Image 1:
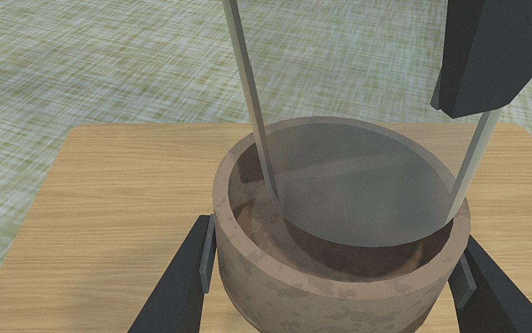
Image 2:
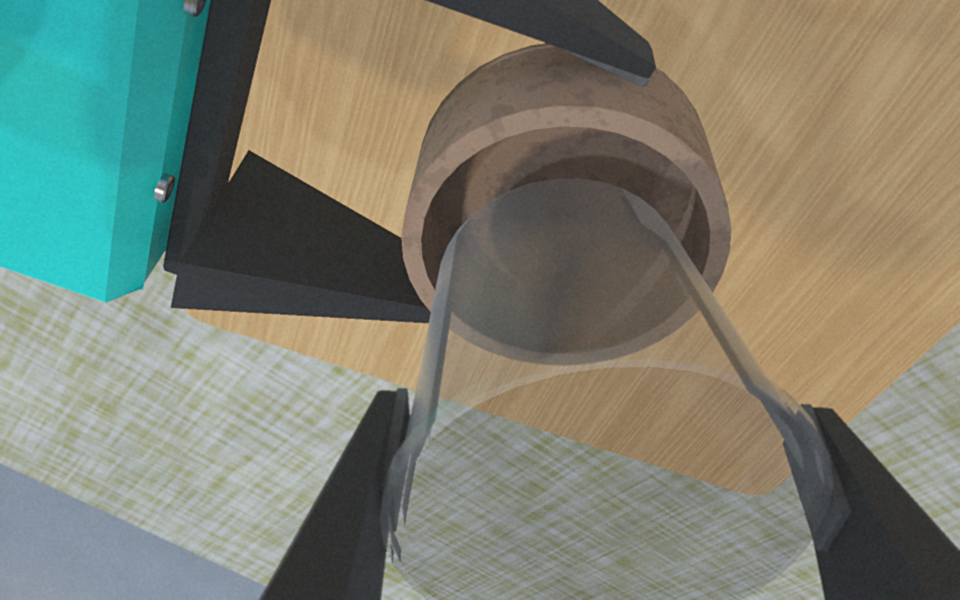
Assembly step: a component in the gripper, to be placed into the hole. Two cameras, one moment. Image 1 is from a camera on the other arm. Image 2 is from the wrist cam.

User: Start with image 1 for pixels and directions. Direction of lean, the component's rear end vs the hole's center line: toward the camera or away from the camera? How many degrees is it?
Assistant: away, 1 degree
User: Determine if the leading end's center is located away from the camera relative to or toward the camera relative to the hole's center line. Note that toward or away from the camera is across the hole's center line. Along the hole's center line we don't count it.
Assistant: away
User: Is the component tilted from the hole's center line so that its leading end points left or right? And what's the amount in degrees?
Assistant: right, 7 degrees
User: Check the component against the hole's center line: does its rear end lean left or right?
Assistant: left
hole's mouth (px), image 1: x=338, y=186
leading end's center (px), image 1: x=360, y=173
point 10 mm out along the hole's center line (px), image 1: x=345, y=151
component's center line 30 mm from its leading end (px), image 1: x=370, y=39
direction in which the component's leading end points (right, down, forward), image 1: [0.09, 0.78, 0.61]
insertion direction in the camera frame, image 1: [-0.03, 0.75, 0.66]
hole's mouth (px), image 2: x=562, y=254
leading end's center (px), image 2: x=559, y=286
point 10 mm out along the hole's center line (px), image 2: x=563, y=293
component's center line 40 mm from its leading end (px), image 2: x=593, y=470
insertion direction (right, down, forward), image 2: [0.07, -0.67, 0.74]
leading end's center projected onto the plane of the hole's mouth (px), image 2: x=559, y=276
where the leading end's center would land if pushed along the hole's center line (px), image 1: x=358, y=182
